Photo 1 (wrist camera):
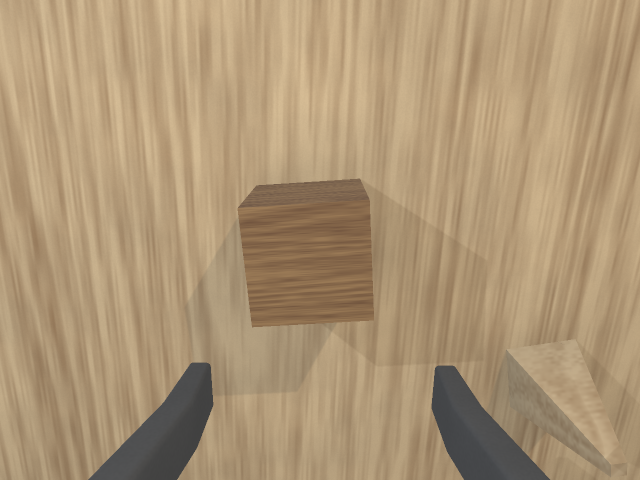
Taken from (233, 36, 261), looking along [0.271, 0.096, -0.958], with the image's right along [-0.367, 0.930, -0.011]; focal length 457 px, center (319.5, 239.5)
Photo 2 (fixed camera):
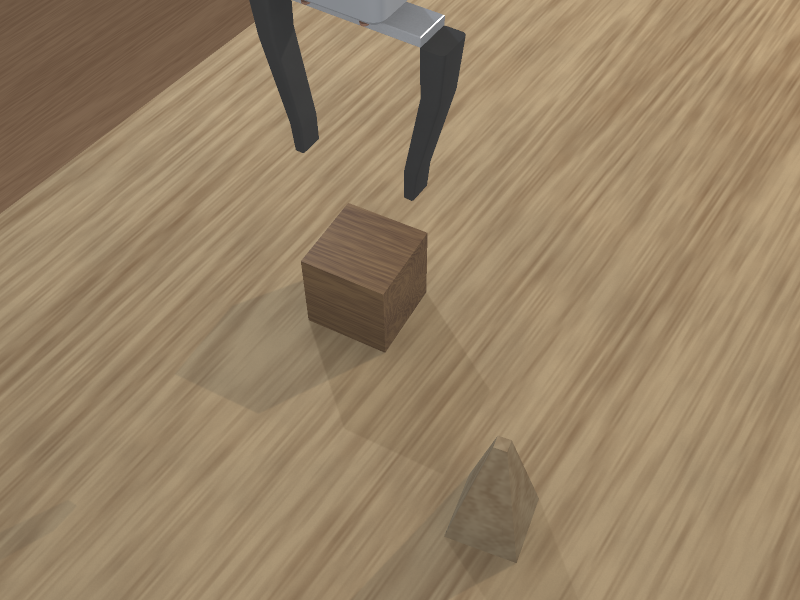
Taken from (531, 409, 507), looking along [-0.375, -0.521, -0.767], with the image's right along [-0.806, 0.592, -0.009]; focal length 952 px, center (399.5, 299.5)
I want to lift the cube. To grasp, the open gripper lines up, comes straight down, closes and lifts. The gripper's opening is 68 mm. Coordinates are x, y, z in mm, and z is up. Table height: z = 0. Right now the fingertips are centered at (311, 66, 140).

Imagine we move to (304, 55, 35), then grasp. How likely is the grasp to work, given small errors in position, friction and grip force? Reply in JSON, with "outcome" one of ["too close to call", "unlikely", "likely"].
{"outcome": "likely"}
